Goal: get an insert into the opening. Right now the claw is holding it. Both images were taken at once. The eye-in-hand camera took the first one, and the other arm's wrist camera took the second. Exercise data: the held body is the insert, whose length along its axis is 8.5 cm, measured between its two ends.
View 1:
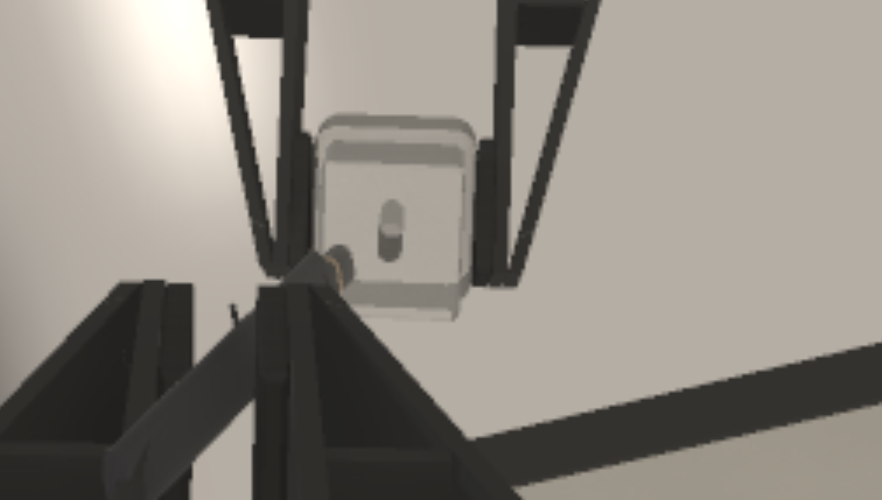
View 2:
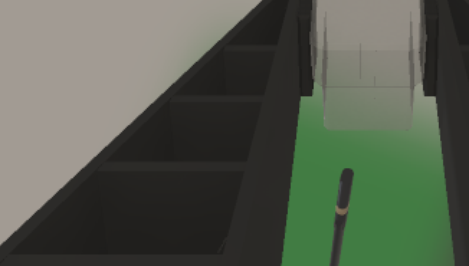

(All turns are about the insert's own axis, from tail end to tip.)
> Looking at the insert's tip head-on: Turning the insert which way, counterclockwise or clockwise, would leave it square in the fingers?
Counterclockwise
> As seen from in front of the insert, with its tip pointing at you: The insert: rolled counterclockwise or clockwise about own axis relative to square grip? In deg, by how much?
Clockwise, 13°
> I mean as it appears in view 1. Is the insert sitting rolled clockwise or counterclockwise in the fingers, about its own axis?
Counterclockwise
